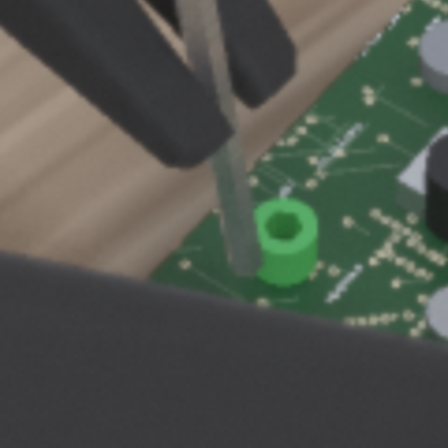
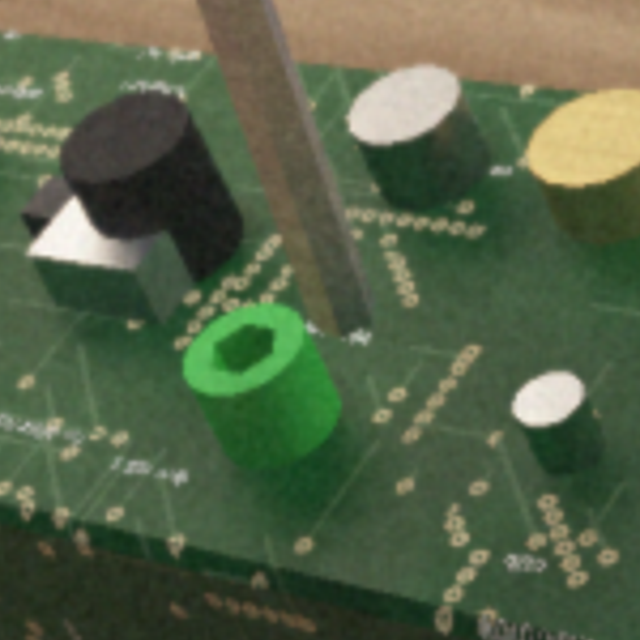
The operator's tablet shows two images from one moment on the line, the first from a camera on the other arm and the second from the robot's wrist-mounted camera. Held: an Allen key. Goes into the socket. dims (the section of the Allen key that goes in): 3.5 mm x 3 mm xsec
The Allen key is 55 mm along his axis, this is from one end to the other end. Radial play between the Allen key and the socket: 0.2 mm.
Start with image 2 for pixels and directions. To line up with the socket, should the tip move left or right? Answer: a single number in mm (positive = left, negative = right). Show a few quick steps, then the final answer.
Tip at (345, 316), socket at (243, 348)
Gap along the axis ≈ 2.6 mm
Pushed straight in, it lands at (364, 354)
Its miss has a component of 105.4 px right
Scale that way ≈ 19.84 px/mm
Offset = 105.4 / 19.84 = 5.3 mm
So: 5.3
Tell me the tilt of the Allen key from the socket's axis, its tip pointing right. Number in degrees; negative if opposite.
-5
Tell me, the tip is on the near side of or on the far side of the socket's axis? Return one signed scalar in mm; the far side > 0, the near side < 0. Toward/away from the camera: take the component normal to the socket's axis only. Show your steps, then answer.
Image 2: tip at (345, 316), socket at (243, 348)
Image 1: tip at (246, 263), socket at (283, 226)
Let g be the gap along the axis, d the offset away from image 2's camera, and s the offset to the right in image 2
s ≈ 5.3 mm
In image 2 it looks -0.9 mm out along the axis: 0.81 g + 0.59 d - 0.01 s = -0.9
In image 1 it looks -3.5 mm across the axis (right is positive): 0.97 d + 0.25 s = -3.5
Solving: g = 2.6 mm, d = -5.0 mm
So: -5.0
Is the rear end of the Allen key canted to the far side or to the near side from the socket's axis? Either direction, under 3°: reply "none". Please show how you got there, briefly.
If it were straight, the Allen key would be seen about 54° from end-on
It's seen about 47° from end-on
Its rear end leans 54 - 47 = 7° to the near side, so its tip points to the far side
So: near side
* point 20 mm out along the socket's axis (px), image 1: (284, 95)
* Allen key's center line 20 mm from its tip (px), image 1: (225, 153)
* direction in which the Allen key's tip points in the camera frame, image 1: [0.15, 0.50, 0.85]
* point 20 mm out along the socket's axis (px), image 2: (89, 45)
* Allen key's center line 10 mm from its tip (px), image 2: (293, 167)
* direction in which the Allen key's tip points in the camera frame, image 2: [0.30, 0.81, 0.50]
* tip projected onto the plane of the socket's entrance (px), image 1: (246, 279)
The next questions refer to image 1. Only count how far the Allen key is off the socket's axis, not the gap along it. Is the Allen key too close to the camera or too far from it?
Too close
